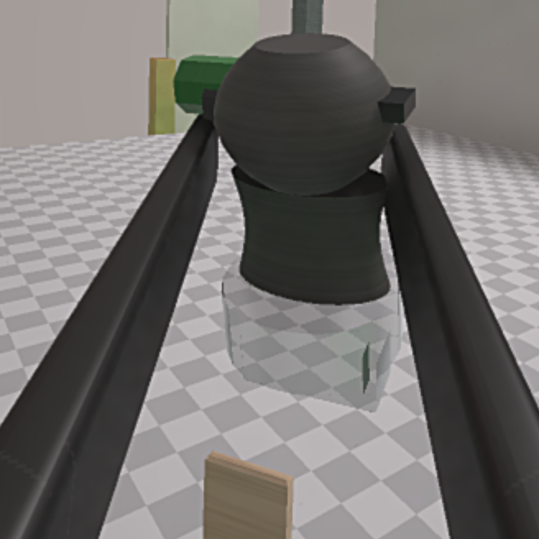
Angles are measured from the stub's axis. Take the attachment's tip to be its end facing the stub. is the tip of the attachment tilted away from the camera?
yes
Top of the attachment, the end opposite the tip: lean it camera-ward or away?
Away
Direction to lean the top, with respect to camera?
Away from the camera.
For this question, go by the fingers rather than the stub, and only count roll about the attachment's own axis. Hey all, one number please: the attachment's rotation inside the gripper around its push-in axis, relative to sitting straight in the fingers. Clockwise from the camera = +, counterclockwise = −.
22°
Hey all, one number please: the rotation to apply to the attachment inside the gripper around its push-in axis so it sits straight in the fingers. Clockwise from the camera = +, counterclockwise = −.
-22°
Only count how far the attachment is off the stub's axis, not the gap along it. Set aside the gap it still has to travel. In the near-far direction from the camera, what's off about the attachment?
It's too near the camera.
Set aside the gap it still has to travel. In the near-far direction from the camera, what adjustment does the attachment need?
Move it farther from the camera.
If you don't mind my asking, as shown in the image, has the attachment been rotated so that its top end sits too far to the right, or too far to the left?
Its top end sits 5° too far to the left.
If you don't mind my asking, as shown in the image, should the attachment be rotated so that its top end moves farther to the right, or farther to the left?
Its top end should move 5° farther to the right.
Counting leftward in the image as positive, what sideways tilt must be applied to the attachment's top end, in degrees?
-5°
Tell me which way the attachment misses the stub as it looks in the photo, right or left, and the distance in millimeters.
Right, 15.0 millimeters
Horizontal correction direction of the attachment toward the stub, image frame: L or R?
L
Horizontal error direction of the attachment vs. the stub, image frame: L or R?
R
